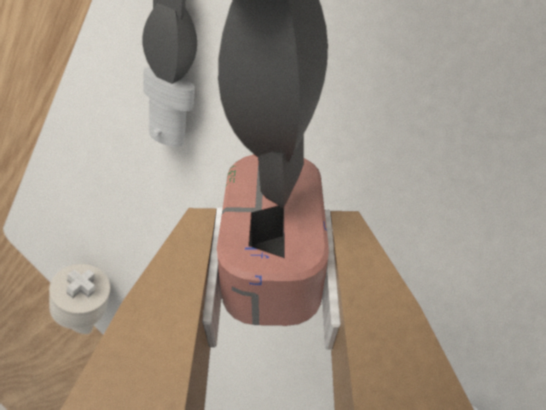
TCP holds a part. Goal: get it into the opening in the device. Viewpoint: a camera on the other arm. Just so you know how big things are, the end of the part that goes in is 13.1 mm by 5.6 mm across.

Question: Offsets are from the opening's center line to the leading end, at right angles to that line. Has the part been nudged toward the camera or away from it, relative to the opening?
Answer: Away from it

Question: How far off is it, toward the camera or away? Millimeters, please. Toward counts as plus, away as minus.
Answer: -5 mm

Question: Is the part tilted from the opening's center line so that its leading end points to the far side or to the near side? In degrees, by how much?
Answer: 1.0° to the near side

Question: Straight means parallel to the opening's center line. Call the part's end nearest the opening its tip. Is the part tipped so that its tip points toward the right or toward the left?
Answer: Its tip points toward the right.

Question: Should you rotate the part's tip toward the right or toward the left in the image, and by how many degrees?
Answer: Toward the left, 3.3°

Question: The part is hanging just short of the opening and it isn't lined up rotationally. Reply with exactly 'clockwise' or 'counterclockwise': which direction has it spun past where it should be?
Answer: clockwise
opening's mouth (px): [267, 228]
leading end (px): [281, 190]
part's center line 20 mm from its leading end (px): [277, 99]
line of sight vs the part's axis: 50.3°
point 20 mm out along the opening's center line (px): [267, 146]
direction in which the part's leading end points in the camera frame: [0.04, 0.75, 0.66]
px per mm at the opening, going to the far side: 3.6
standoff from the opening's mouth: 6 mm
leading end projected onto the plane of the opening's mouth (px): [280, 210]
